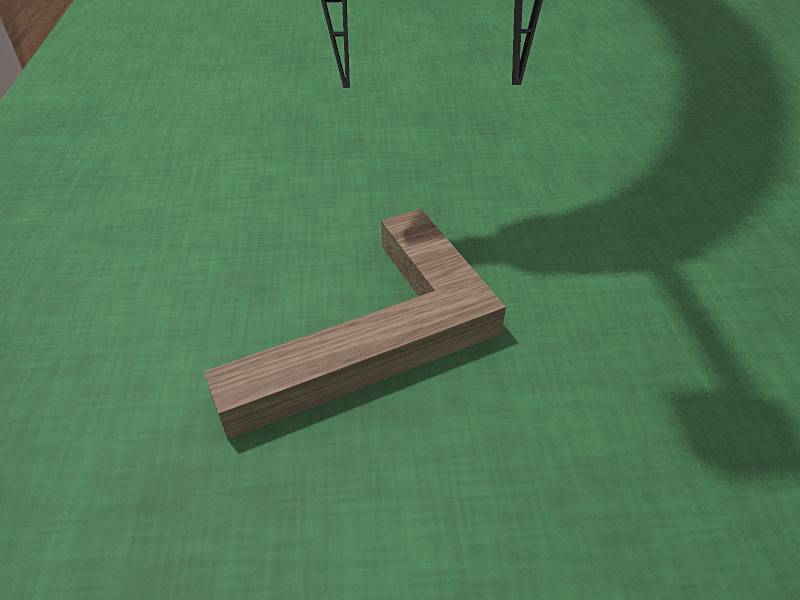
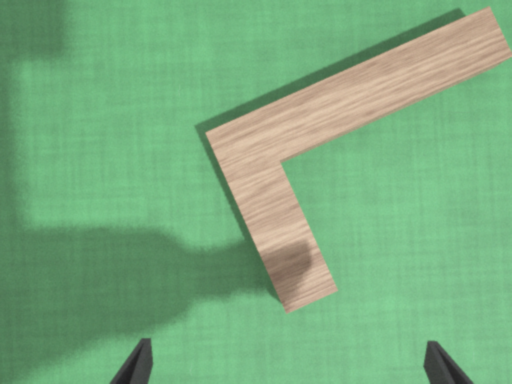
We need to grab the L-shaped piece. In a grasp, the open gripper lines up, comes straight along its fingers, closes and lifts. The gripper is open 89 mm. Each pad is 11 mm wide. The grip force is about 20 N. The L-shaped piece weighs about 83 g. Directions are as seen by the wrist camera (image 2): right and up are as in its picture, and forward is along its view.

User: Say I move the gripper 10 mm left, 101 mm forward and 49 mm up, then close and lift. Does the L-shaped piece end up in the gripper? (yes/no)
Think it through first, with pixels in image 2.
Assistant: Open fingertips: (173, 197) and (341, 199)
Their height above the table: 7 mm
Way in: clear.
The fingers overlap it by 18 mm from their tips.
Width at the pads: 37 mm
Once gripped, the pads press on it head-on.
Weight: about 83 g
Center of mass: (332, 141)
The pads can hold that.
Answer: yes

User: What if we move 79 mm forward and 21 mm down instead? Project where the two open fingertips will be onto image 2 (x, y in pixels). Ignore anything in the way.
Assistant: (186, 343) and (369, 344)

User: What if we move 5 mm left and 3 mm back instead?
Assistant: (133, 354) and (411, 357)

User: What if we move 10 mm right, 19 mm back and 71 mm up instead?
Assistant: (173, 124) and (482, 127)

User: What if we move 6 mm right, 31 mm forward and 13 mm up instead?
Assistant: (185, 292) and (414, 294)

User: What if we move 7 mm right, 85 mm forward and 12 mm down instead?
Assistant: (202, 319) and (381, 321)
